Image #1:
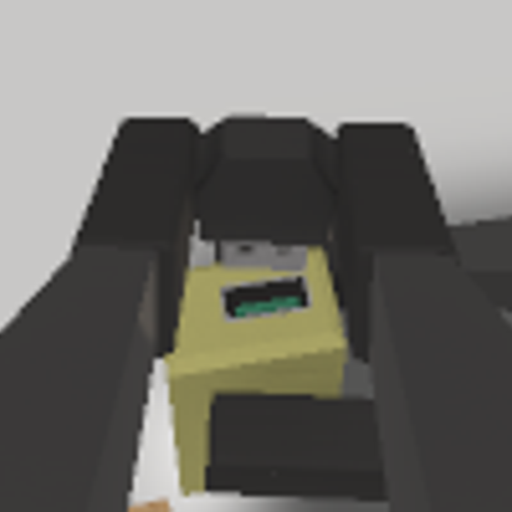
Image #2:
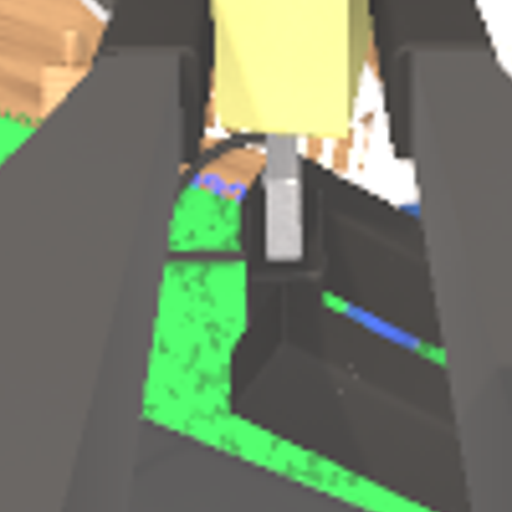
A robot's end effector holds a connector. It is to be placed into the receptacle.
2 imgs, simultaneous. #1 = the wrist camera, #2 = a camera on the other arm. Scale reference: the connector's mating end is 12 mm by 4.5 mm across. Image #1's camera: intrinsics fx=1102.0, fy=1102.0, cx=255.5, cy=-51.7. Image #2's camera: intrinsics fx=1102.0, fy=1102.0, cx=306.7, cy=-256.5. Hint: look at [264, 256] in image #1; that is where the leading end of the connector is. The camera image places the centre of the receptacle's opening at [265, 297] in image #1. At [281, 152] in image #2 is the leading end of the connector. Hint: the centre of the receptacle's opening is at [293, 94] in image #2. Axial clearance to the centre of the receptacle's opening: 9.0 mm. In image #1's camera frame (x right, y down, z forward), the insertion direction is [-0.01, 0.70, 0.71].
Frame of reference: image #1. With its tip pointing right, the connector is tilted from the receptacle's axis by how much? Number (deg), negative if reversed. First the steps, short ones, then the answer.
Tip at [264, 256]
20 mm back along its center line: [266, 179]
If it were straight, that would be at [266, 179]
The difference has a component of 0.0 px right
At about 7.63 px/mm, that's 0.0 / 7.63 = 0.0 mm
Its back end leans asin(0.0 / 20) = 0° that way
Final answer: 0
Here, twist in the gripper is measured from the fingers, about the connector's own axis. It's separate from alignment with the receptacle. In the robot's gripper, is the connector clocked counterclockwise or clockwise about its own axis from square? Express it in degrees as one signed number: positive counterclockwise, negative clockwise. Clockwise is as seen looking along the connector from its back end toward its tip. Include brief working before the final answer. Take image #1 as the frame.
Across its tip, its midline runs from [222, 255] to [306, 257]
Square in the fingers, that would run from [222, 255] to [306, 257]
So it's rolled about 0°
Final answer: 0
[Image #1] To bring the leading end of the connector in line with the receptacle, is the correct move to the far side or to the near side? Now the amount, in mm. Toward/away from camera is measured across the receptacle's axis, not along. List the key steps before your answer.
Image #1: tip at [264, 256], receptacle at [265, 297]
Image #2: tip at [281, 152], receptacle at [293, 94]
Let g be the gap along the axis, d the offset away from image #1's camera, and s the offset to the right in image #1
s ≈ -0.4 mm
In image #1 it looks 5.7 mm out along the axis: 0.46 g + 0.89 d = 5.7
In image #2 it looks 7.3 mm out along the axis: 0.83 g + 0.55 s = 7.3
Solving: g = 9.1 mm, d = 1.7 mm
Final answer: near side, 1.7 mm
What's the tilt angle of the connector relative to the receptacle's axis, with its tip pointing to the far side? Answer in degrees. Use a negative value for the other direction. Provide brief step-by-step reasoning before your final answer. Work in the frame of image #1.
If it were straight, the connector would be seen about 29° from end-on
It's seen about 29° from end-on
Its back end leans 29 - 29 = 0°
Final answer: 0
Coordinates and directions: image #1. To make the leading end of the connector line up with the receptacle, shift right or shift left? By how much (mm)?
right, 0.4 mm
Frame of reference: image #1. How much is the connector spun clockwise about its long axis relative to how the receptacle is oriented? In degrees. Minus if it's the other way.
11
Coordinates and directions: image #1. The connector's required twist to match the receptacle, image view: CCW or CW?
CCW
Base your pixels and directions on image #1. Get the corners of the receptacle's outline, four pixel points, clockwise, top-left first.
[222, 289], [303, 276], [309, 305], [227, 319]
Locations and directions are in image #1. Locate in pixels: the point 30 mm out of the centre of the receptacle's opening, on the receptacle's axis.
[268, 186]
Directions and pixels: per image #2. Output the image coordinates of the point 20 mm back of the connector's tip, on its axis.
[285, 276]
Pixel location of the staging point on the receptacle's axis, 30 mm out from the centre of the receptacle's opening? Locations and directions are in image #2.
[298, 284]
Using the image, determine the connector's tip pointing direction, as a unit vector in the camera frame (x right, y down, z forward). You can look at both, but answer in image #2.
[-0.02, -0.96, -0.27]
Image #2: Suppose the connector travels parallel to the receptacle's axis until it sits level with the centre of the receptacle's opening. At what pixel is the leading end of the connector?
[280, 93]
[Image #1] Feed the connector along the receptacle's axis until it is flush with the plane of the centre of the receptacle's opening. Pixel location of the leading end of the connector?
[263, 286]
